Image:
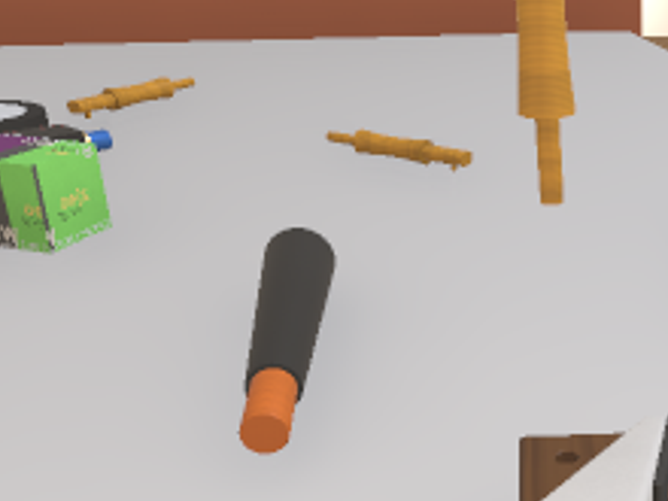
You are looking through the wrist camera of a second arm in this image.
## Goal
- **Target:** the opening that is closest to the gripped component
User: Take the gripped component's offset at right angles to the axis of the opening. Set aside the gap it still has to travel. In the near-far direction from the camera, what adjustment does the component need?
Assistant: Move it nearer the camera.
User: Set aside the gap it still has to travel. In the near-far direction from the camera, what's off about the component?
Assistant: It's too far from the camera.
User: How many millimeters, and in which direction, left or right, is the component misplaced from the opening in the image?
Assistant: 1 mm, left
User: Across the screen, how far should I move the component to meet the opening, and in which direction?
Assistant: 1 mm to the right
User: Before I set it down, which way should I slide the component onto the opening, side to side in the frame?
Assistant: Right
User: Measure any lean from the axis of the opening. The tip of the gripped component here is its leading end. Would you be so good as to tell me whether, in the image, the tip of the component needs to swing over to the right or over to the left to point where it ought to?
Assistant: It needs to swing 2° over to the left.
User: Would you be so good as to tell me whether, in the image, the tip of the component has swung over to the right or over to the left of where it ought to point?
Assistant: It has swung 2° over to the right.
